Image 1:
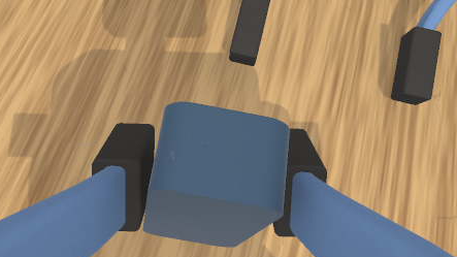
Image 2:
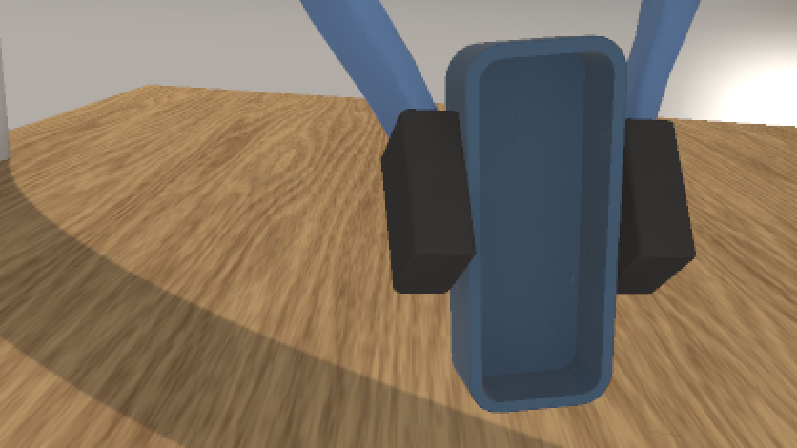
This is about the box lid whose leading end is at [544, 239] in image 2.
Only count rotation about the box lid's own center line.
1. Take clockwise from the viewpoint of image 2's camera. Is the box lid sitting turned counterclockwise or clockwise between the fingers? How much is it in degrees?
counterclockwise, 7°

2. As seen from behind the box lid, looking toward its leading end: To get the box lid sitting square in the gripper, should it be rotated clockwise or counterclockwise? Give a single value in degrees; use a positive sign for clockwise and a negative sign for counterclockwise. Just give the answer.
-7
